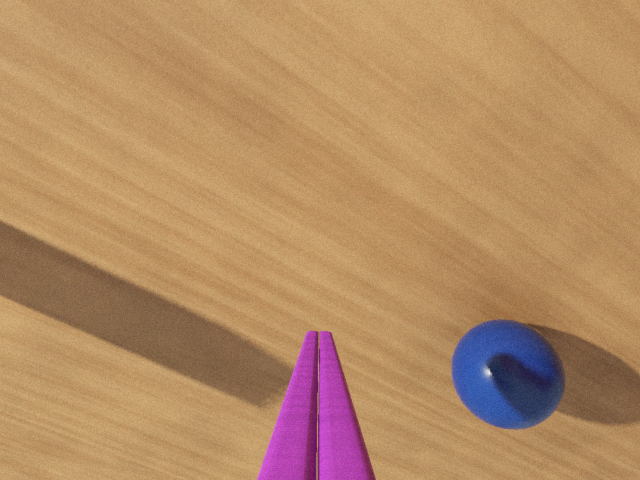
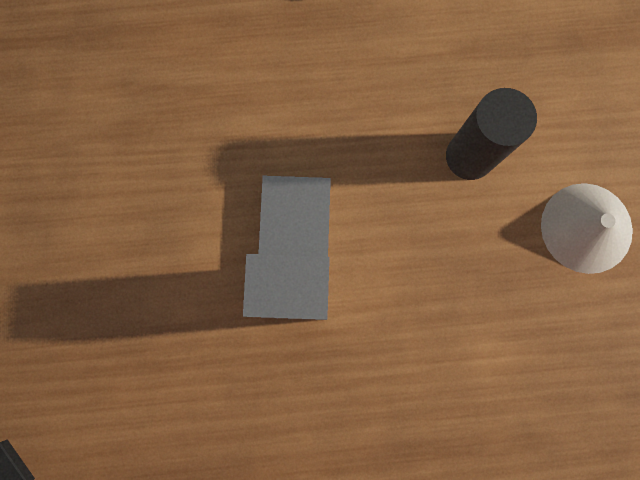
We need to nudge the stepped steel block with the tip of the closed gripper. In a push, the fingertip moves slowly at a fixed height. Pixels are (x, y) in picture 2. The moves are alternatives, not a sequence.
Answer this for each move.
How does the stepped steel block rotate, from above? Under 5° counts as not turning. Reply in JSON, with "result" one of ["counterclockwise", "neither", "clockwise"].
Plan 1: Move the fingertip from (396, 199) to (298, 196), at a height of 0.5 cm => {"result": "counterclockwise"}
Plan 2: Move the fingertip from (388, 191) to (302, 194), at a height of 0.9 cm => {"result": "counterclockwise"}
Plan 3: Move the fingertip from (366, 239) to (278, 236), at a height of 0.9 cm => {"result": "counterclockwise"}
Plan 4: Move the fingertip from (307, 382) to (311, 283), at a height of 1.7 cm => {"result": "counterclockwise"}
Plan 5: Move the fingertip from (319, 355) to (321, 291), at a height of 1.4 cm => {"result": "counterclockwise"}
